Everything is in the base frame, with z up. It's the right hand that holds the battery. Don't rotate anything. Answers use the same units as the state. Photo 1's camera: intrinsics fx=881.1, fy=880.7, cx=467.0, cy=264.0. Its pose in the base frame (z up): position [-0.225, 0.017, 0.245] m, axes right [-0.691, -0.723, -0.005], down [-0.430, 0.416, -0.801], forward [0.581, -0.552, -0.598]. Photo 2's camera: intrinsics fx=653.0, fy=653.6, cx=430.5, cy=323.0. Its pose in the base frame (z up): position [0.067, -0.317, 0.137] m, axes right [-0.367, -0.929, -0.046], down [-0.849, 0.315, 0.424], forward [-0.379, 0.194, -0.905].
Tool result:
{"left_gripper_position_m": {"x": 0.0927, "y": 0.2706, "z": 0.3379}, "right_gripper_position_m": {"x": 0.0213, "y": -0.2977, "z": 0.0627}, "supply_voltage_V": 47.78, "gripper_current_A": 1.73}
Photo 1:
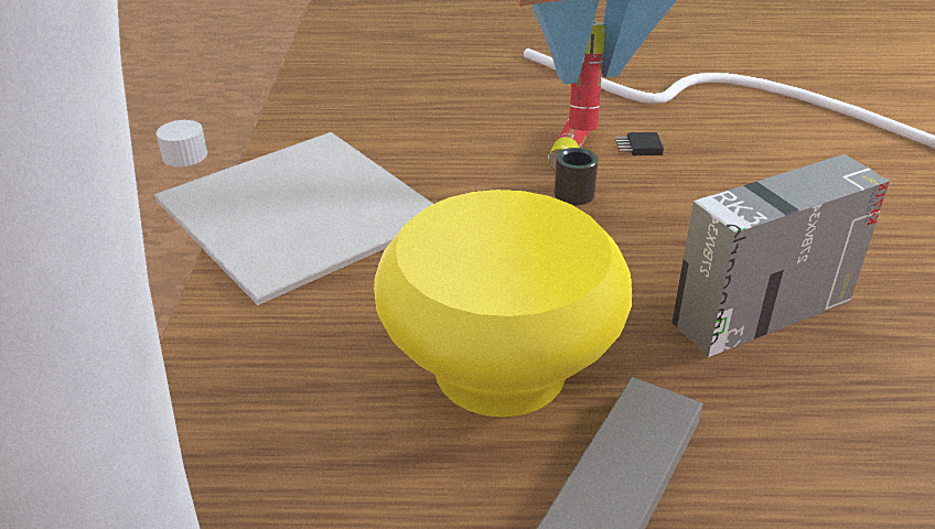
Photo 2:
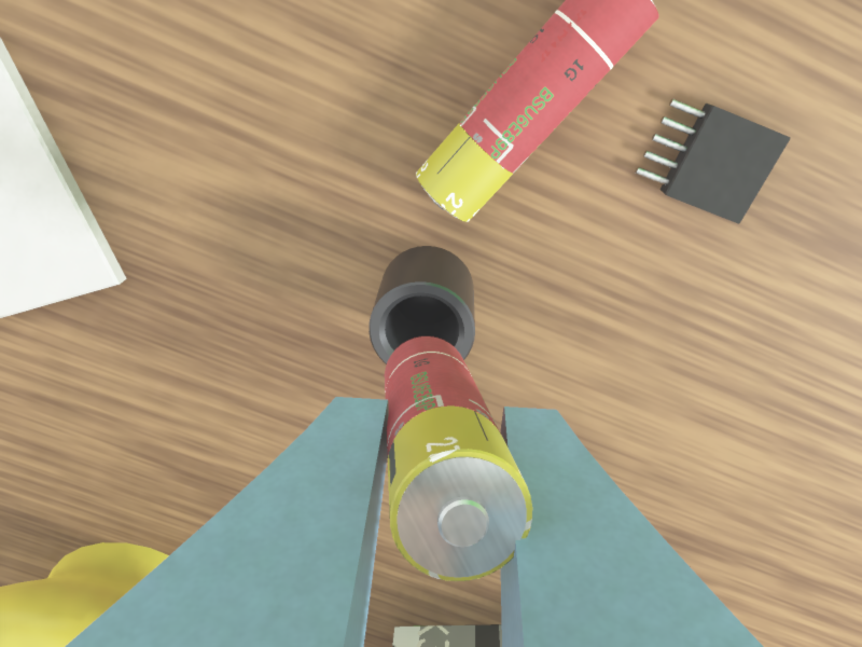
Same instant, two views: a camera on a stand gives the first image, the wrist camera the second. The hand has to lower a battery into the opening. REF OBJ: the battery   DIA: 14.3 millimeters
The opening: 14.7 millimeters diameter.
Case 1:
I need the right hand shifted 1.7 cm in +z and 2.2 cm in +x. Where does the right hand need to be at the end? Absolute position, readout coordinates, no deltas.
{"x": 0.0433, "y": -0.2977, "z": 0.0797}
